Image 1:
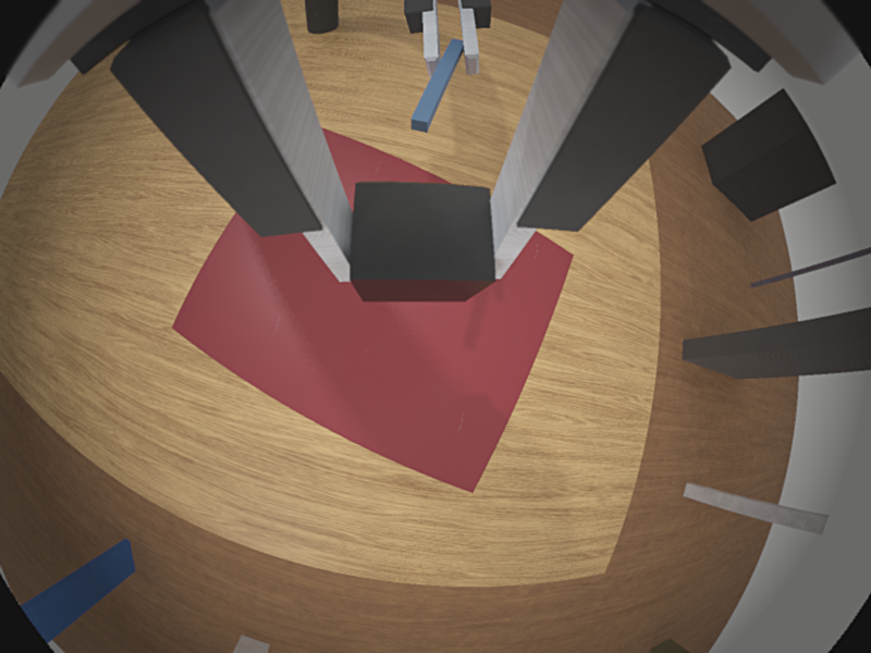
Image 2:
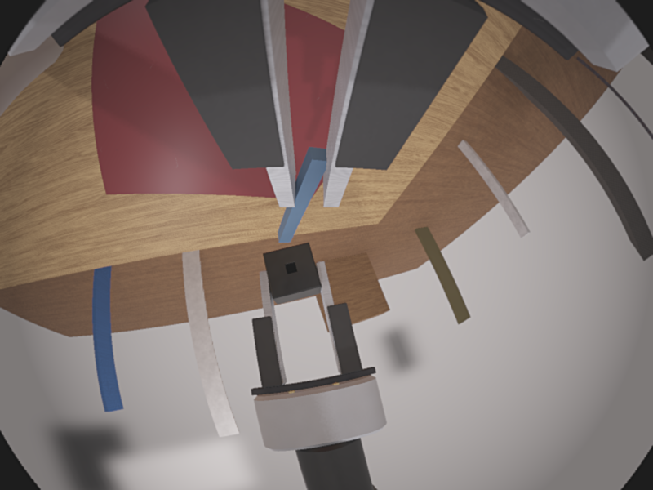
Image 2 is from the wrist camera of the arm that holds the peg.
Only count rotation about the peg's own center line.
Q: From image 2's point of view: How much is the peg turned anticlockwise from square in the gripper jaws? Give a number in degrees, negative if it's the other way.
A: 10
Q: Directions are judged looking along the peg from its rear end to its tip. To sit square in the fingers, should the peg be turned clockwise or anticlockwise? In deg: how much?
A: 10° clockwise
